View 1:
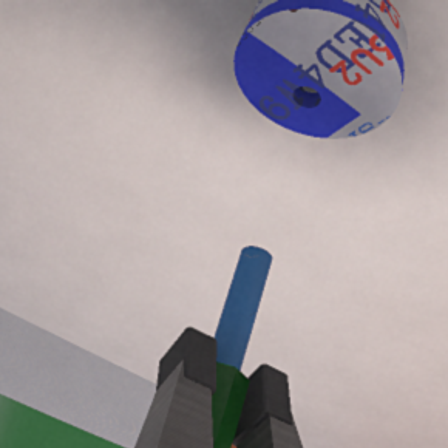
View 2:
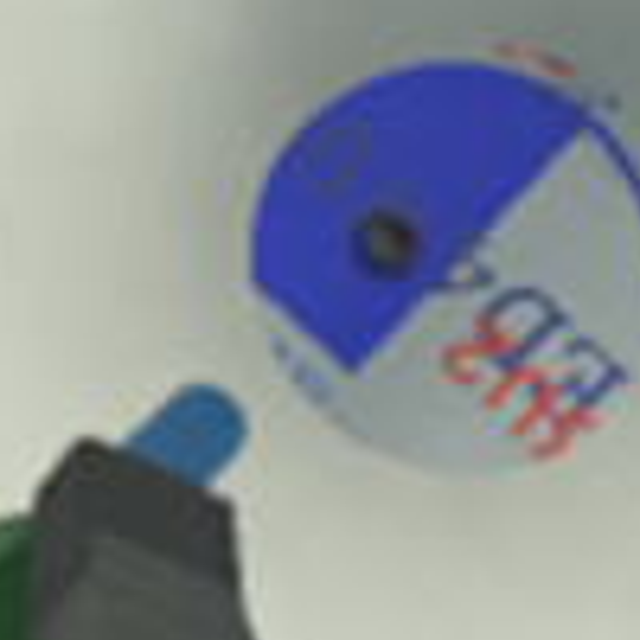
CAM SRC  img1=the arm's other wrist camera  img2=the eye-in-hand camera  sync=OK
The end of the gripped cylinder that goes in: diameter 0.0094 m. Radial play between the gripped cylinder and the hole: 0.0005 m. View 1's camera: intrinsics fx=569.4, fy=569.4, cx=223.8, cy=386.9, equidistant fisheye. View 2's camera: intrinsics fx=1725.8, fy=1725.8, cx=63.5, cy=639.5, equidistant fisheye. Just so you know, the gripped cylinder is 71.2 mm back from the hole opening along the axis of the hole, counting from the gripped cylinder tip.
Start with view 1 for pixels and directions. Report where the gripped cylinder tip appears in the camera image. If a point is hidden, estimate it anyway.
(256, 255)
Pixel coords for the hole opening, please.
(306, 97)
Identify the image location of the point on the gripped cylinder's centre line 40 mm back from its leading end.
(218, 381)
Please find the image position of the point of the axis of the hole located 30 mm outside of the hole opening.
(289, 154)
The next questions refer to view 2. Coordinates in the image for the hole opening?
(383, 247)
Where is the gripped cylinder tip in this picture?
(205, 424)
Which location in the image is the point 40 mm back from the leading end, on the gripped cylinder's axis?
(37, 594)
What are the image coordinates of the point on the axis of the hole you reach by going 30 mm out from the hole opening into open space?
(320, 310)
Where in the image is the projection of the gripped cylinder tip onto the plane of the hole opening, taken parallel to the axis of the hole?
(385, 245)
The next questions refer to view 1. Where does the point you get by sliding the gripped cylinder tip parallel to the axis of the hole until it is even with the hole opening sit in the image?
(305, 96)
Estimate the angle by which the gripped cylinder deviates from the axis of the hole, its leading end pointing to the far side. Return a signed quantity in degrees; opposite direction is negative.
0
